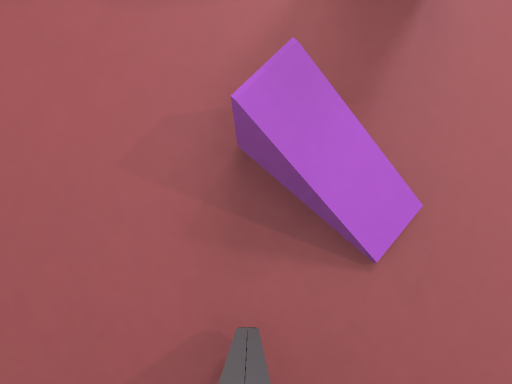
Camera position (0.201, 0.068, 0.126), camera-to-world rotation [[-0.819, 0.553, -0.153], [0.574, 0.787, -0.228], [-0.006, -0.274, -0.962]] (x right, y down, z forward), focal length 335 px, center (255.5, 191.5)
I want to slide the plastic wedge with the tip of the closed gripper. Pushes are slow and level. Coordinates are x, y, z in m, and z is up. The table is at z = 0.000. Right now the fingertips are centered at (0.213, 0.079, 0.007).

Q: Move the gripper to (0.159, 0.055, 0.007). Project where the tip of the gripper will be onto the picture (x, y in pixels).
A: (331, 190)

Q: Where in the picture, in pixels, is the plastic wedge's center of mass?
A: (311, 147)

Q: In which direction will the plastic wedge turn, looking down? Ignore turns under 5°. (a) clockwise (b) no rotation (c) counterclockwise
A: c
